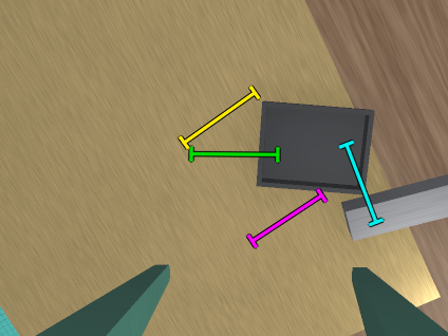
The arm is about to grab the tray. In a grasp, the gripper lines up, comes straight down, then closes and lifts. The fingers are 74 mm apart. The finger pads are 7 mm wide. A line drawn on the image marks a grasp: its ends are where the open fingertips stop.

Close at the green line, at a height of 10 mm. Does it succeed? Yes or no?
Yes
